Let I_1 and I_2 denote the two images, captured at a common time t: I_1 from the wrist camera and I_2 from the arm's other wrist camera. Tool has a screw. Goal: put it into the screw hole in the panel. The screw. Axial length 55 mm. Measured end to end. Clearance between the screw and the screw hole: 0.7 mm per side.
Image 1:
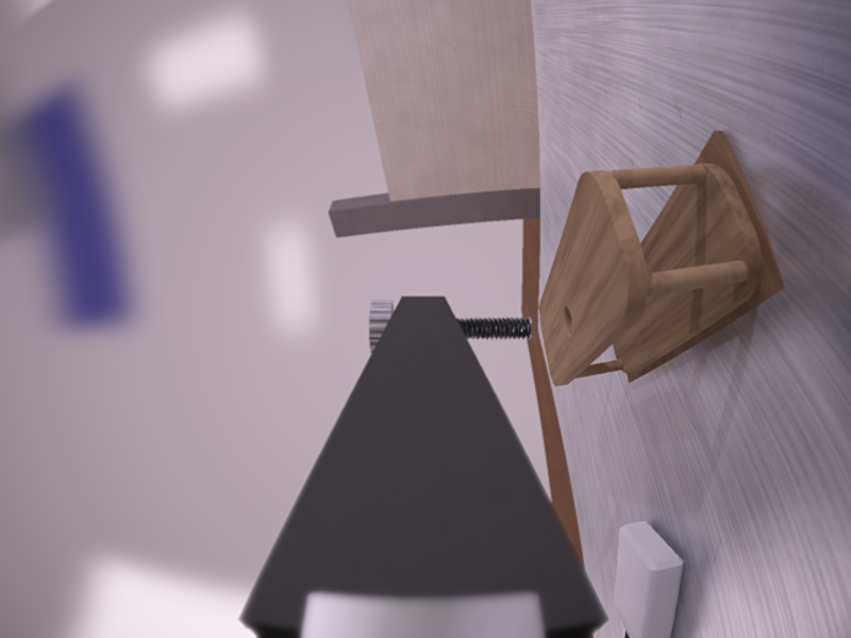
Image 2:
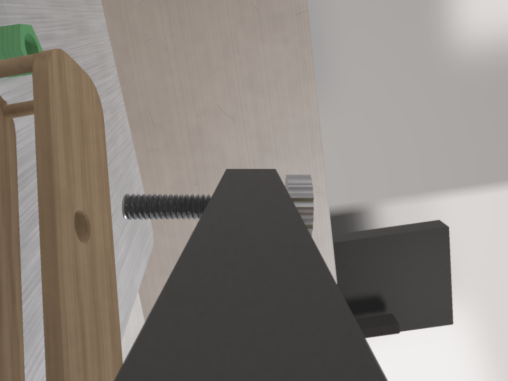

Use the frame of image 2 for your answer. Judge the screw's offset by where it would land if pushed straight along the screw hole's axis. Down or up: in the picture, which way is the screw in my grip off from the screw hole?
up
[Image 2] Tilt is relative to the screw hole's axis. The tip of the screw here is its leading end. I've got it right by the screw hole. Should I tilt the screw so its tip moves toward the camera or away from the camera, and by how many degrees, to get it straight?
Tip away from the camera, 5°
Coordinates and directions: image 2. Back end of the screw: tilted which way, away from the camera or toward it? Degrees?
Away from the camera, 5°
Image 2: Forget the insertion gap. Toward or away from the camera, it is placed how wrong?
Too far away from the camera
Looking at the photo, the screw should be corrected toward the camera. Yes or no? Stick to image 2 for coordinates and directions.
Yes
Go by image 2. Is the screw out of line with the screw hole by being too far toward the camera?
No
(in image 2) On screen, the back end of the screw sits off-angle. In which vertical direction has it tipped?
Down
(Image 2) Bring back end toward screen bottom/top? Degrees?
Toward screen top, 9°
